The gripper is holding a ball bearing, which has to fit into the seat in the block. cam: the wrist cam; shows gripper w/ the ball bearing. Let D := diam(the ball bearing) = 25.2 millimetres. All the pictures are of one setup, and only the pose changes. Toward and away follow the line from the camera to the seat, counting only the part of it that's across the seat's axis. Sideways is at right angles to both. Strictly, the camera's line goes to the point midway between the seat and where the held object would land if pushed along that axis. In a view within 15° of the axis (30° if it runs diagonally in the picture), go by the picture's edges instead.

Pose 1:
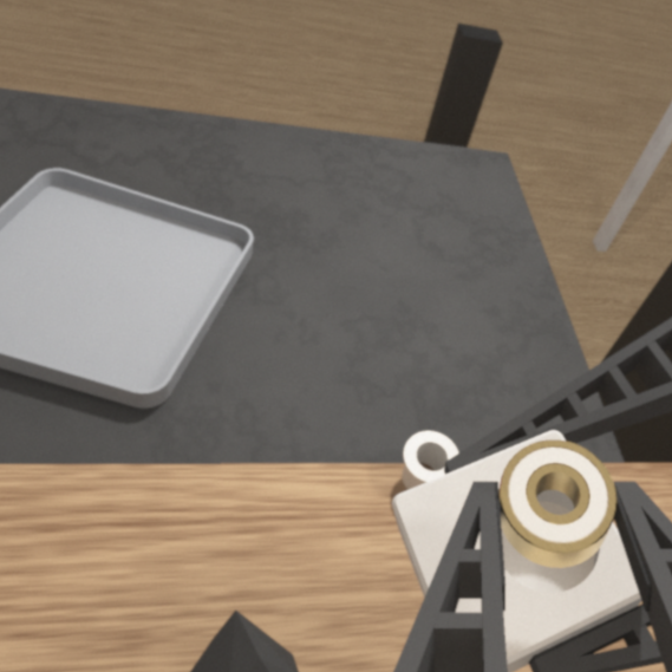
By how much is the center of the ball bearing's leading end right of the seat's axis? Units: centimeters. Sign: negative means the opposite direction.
0.0
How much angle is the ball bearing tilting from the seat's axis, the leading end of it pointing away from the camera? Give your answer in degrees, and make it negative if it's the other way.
0
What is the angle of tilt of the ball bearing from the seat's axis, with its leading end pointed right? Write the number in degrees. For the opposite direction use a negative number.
0
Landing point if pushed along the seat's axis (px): (546, 536)
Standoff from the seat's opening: 1.8 cm

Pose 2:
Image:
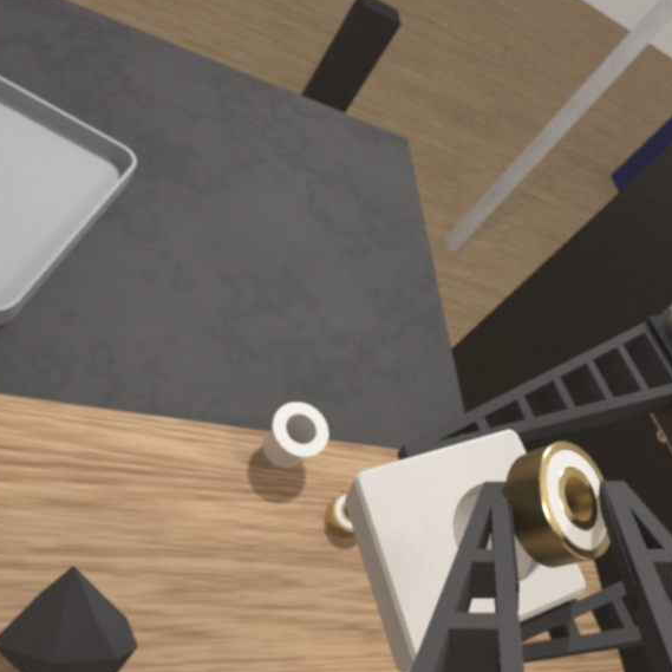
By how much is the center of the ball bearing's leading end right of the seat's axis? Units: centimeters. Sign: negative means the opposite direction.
0.0
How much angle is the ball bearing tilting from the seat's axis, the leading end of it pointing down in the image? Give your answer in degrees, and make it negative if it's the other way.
-2
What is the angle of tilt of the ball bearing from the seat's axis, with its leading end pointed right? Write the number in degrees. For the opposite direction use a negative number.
-26
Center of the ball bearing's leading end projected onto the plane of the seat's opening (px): (501, 543)
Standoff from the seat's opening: 2.7 cm

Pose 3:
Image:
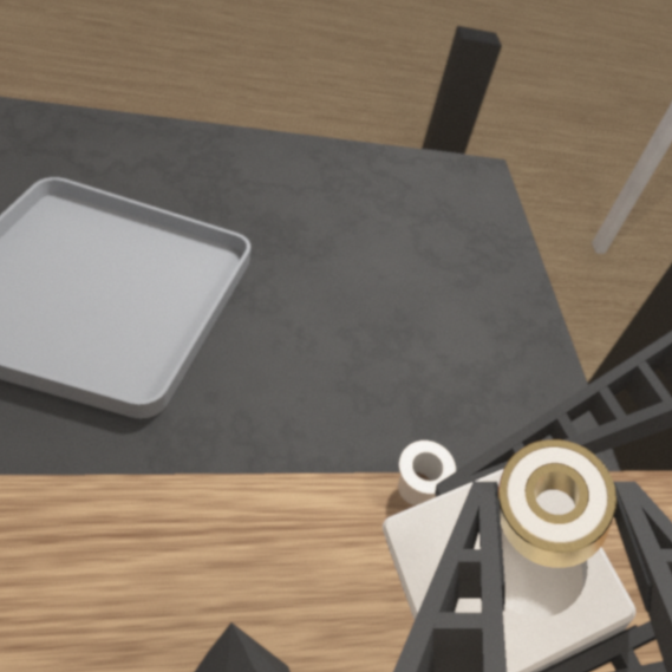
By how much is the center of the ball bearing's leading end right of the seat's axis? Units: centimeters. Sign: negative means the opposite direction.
0.2
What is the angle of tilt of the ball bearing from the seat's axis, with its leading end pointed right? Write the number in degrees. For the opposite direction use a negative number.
2
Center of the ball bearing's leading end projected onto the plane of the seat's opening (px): (545, 544)
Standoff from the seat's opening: 2.3 cm

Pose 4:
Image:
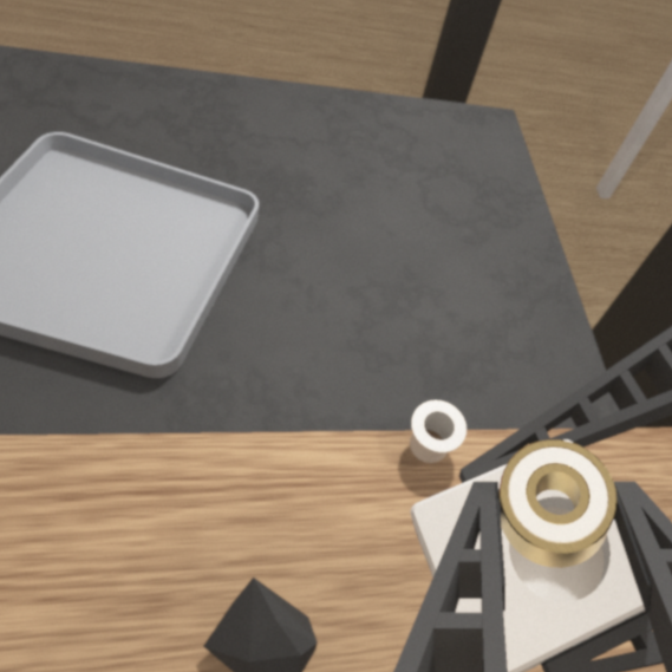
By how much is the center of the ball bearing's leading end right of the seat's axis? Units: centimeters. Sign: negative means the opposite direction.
-0.4
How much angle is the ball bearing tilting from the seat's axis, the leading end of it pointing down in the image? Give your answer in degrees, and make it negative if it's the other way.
5
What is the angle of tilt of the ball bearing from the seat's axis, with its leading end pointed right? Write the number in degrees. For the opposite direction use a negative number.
0
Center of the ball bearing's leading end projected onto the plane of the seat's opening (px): (543, 539)
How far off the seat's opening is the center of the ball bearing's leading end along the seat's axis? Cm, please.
Can't tell exactly from nearly end-on: about 2.3 to 4.3 cm. A look from the side would settle it.

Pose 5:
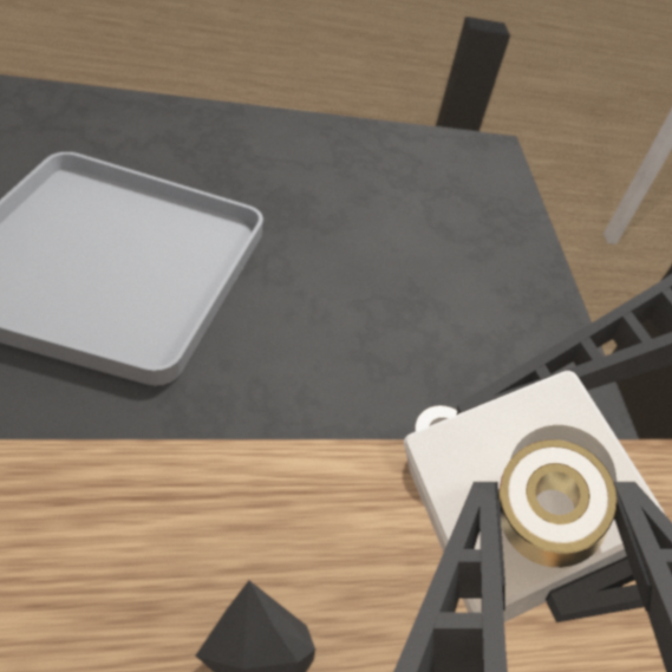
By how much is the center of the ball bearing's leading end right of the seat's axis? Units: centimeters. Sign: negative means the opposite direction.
0.0
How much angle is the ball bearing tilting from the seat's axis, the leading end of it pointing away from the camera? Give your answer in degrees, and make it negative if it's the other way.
0
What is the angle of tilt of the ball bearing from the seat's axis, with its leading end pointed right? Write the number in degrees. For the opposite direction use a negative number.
-1
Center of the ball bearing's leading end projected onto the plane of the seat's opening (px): (552, 517)
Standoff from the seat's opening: 0.5 cm

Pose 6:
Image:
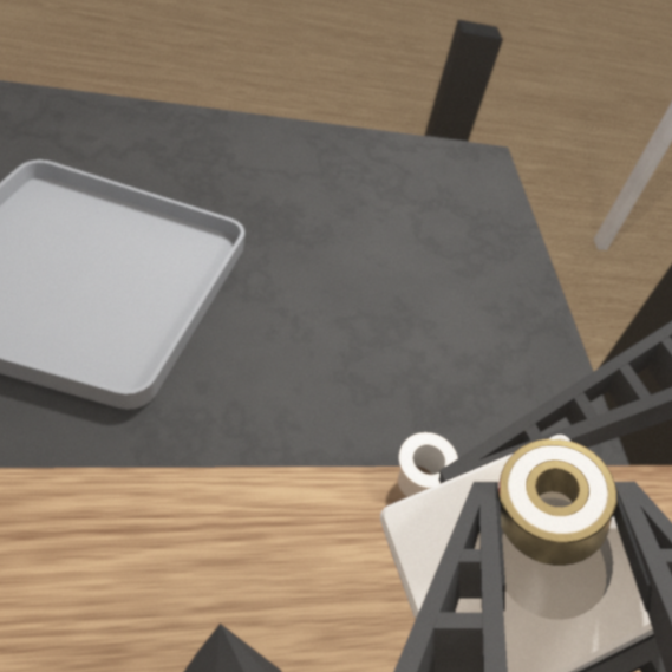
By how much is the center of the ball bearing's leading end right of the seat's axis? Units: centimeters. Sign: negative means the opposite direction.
-0.2
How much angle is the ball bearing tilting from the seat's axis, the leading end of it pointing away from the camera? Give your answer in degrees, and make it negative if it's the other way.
-8
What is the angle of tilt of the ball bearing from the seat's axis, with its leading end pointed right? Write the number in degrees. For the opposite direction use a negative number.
3
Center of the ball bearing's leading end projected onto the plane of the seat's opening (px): (553, 515)
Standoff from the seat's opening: 0.2 cm

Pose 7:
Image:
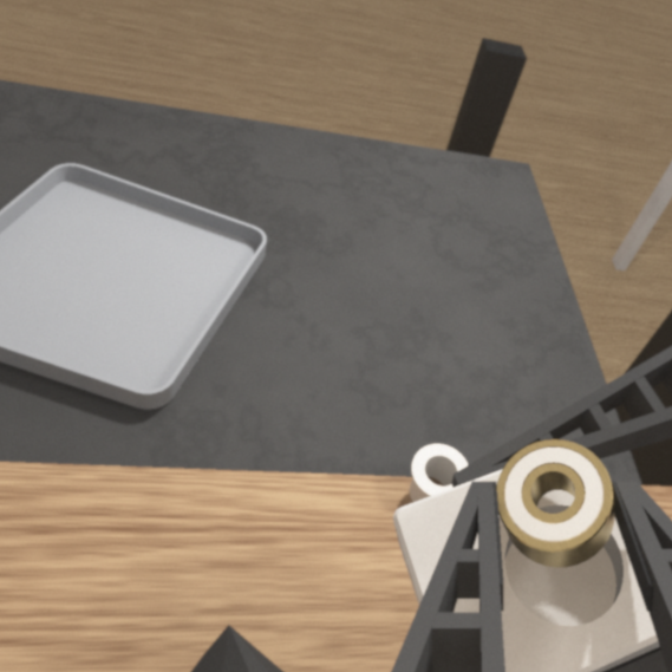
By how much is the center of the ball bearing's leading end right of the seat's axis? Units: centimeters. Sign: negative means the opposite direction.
-0.4
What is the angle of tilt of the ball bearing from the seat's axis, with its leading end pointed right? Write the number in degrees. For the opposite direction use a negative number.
11
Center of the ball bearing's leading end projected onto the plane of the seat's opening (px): (556, 517)
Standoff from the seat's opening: 0.4 cm
